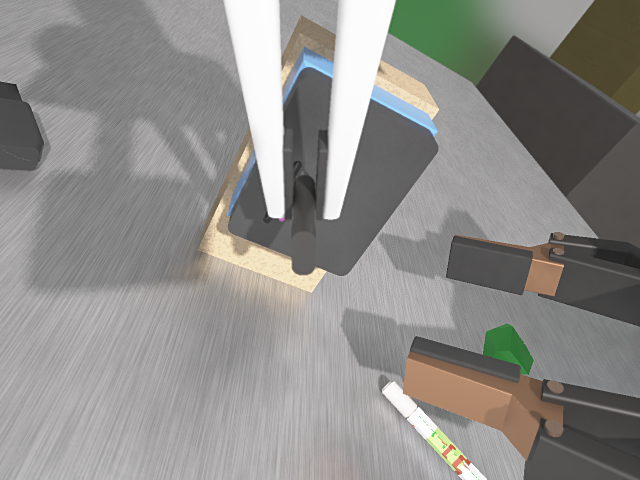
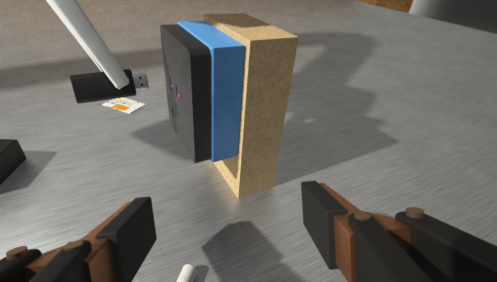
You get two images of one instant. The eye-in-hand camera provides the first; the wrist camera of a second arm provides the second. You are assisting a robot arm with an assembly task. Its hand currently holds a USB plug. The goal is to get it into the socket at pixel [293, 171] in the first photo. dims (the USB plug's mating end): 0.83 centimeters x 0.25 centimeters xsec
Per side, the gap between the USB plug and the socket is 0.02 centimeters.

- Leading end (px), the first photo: [304, 183]
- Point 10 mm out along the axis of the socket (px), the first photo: [292, 187]
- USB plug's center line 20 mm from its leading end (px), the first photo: [303, 220]
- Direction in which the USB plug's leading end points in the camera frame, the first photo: [-0.02, -0.60, 0.80]
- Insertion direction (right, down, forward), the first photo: [-0.02, -0.60, 0.80]
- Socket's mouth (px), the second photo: [170, 83]
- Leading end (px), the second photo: [147, 80]
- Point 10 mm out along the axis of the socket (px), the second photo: [152, 86]
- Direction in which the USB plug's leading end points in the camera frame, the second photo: [0.87, -0.22, 0.44]
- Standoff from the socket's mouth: 12.7 mm
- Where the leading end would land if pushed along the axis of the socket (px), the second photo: [170, 77]
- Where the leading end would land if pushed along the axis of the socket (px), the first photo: [304, 163]
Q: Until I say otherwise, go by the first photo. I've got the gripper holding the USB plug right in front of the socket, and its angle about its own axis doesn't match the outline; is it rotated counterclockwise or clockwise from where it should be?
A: It's rotated 25.7° counterclockwise from where it should be.
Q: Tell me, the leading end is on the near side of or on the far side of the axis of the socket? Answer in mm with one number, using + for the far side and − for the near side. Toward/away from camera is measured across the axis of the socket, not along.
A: -3.2
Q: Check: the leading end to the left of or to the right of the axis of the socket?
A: Right
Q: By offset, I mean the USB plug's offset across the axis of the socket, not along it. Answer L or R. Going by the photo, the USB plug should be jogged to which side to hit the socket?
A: L
